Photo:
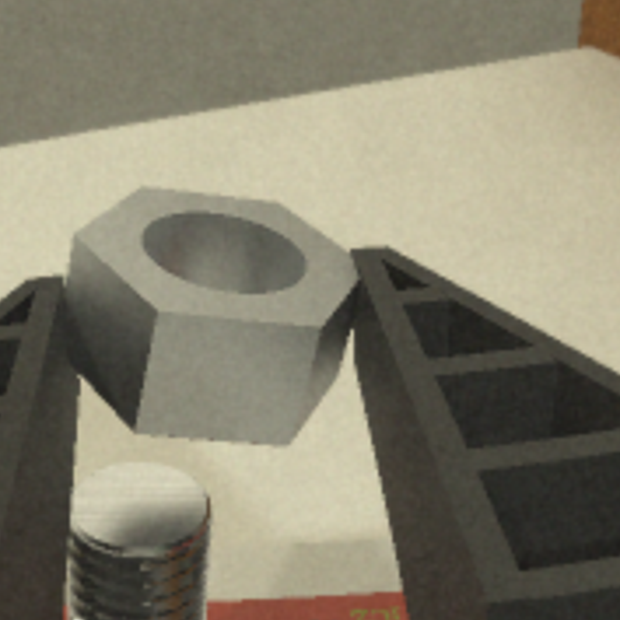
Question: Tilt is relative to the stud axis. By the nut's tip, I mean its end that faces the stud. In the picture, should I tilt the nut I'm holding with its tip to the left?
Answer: No
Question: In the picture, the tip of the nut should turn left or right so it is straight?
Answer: right
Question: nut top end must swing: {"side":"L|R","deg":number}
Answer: {"side":"L","deg":8.7}
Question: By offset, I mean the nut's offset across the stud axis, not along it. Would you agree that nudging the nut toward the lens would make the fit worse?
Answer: No
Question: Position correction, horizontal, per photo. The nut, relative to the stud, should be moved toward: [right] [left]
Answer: Left
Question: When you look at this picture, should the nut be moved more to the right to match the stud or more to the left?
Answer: left
